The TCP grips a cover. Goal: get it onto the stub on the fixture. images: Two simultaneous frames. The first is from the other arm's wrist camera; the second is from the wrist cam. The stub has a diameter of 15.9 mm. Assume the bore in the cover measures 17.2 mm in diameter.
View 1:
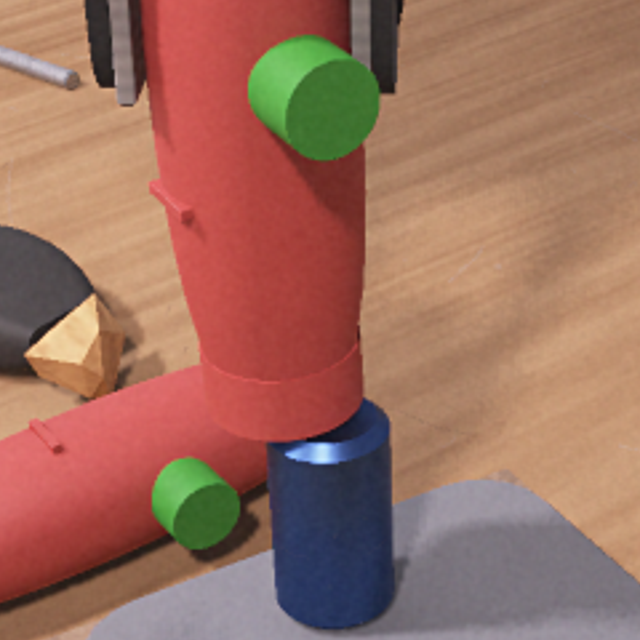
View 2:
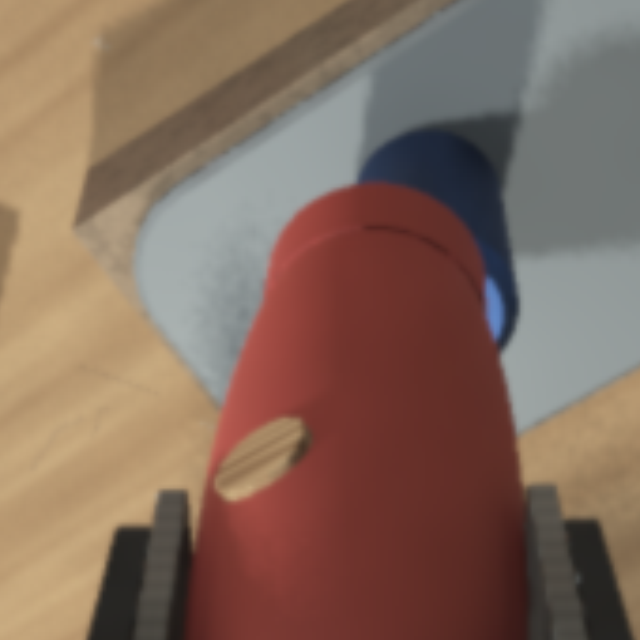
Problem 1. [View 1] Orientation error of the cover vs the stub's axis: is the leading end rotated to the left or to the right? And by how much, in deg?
Right, 1.8 degrees

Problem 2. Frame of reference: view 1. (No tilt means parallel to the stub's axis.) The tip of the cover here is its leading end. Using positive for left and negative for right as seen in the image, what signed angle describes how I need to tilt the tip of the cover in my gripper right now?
1.8°

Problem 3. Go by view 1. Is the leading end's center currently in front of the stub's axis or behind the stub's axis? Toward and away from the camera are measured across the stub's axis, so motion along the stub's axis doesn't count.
Behind

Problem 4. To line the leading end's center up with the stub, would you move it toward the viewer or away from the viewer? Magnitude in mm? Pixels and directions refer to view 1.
Toward, 4.1 mm

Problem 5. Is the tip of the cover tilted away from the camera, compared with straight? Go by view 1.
Yes

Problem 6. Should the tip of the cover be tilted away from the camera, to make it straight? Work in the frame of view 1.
No

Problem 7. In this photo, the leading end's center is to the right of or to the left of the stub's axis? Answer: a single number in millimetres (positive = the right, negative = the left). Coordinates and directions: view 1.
-5.1

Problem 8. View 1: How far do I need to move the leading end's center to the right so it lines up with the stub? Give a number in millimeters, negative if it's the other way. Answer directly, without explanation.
5.1
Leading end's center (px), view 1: (285,396)
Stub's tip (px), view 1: (327,415)
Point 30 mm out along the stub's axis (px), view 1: (317,202)
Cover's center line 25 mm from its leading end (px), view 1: (268,225)
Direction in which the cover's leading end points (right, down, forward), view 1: [0.01, 0.83, 0.56]
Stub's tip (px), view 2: (435,316)
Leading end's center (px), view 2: (376,285)
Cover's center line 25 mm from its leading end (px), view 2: (368,426)
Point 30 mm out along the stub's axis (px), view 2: (447,481)
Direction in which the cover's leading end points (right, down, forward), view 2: [0.01, -0.62, 0.79]
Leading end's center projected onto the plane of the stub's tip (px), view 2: (376,282)
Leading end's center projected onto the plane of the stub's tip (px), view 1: (285,400)
